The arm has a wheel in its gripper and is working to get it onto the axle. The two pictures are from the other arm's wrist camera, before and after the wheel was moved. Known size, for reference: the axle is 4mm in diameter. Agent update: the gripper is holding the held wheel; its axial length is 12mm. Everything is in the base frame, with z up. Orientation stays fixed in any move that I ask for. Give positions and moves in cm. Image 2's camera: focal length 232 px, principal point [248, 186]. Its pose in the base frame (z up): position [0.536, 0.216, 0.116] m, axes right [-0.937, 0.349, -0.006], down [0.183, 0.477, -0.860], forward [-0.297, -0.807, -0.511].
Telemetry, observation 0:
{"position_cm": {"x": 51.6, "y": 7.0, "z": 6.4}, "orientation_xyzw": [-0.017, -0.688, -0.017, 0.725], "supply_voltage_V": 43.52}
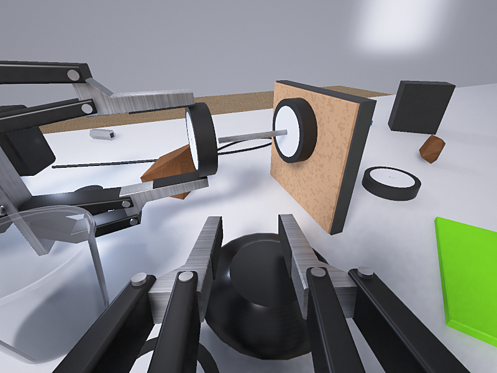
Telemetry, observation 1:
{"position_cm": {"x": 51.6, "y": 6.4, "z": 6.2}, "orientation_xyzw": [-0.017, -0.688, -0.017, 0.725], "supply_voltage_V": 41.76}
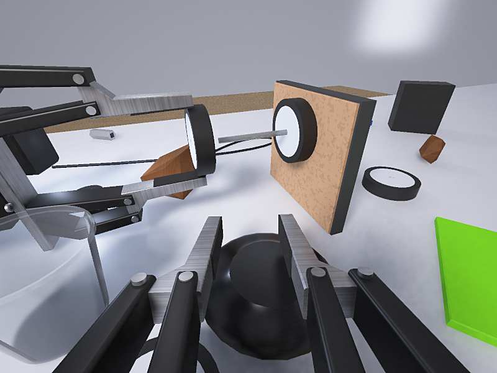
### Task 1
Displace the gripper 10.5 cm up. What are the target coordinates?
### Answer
{"x": 51.6, "y": 6.4, "z": 16.7}

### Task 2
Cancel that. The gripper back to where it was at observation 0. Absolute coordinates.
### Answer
{"x": 51.6, "y": 7.0, "z": 6.4}
